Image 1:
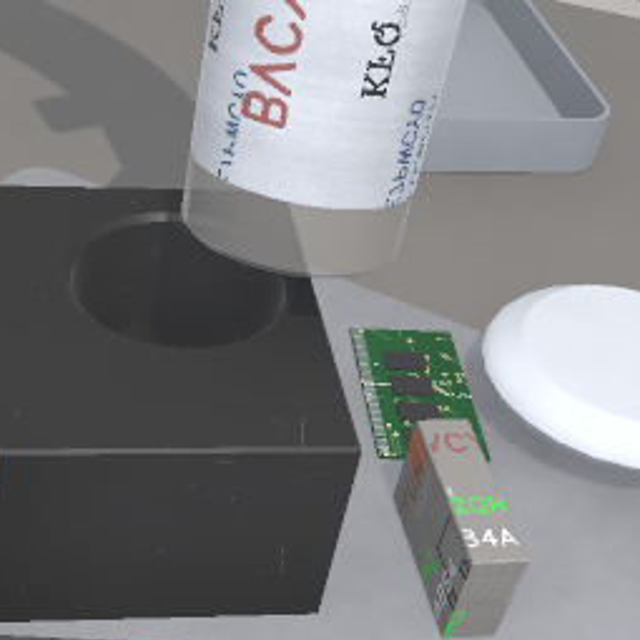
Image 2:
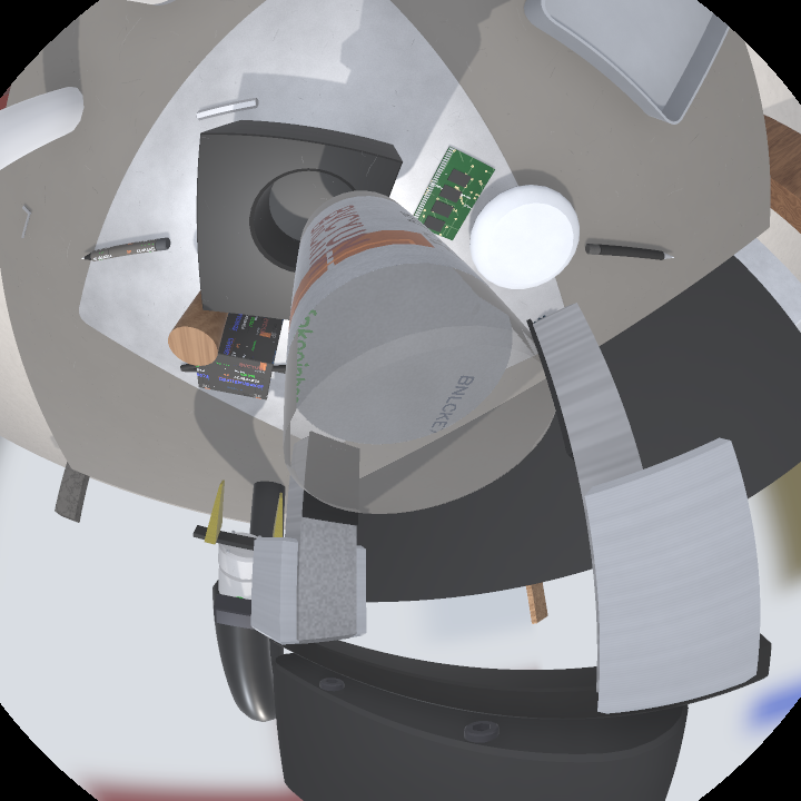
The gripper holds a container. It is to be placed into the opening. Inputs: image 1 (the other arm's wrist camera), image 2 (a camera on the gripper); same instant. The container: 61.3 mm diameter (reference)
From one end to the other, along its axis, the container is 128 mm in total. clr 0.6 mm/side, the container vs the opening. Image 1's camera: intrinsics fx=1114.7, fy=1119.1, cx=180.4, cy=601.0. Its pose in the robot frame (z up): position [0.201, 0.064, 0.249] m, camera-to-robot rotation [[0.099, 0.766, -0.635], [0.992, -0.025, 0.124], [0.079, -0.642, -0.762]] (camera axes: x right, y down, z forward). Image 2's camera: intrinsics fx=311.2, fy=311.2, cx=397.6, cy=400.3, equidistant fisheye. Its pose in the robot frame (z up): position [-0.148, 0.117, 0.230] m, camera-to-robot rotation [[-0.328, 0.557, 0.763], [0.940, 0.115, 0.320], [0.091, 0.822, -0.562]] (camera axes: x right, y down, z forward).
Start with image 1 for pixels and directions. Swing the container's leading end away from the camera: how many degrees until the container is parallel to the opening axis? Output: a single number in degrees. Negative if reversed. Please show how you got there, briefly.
If it were straight, the container would be seen about 59° from end-on
It's seen about 70° from end-on
Its back end leans 70 - 59 = 11° further from the camera, so its leading end points nearer to the camera
Answer: 11

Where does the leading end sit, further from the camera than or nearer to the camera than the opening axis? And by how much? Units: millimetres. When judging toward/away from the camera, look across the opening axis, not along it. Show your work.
Image 1: leading end at x=288, y=234, opening at x=179, y=275
Image 2: leading end at x=358, y=246, opening at x=307, y=224
Let g be the gap along the axis, d the offset away from image 1's camera, and s the offset to the right in image 1
s ≈ 29.2 mm
In image 1 it looks 13.9 mm out along the axis: 0.83 g + 0.55 d - 0.03 s = 13.9
In image 2 it looks 2.1 mm out along the axis: 0.41 g - 0.91 d + 0.05 s = 2.1
Solving: g = 14.1 mm, d = 5.6 mm
Answer: 5.6 mm further

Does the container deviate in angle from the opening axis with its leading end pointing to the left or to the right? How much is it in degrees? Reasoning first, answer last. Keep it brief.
Leading end at x=288, y=234
50 mm back along its center line: x=328, y=41
If it were straight, that would be at x=319, y=52
The difference has a component of 8.9 px to the right
At about 4.01 px/mm, that's 8.9 / 4.01 = 2.2 mm
Its back end leans asin(2.2 / 50) = 3° that way, so its leading end points to the left
Answer: 3 degrees left

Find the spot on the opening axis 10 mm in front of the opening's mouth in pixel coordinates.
x=182, y=244

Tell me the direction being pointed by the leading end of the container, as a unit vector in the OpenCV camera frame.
[-0.14, 0.76, 0.63]

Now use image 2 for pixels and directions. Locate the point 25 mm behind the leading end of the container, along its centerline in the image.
x=365, y=262

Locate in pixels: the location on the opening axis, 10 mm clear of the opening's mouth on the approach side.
x=304, y=232

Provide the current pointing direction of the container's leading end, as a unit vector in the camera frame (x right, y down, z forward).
[-0.22, -0.72, 0.66]

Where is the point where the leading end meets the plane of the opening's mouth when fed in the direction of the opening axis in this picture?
x=359, y=235

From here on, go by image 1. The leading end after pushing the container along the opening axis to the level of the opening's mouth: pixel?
x=281, y=277

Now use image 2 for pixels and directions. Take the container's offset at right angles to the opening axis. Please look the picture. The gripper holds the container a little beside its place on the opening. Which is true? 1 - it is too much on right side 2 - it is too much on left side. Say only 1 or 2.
1

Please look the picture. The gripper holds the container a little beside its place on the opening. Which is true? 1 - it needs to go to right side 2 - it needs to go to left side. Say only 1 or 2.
2
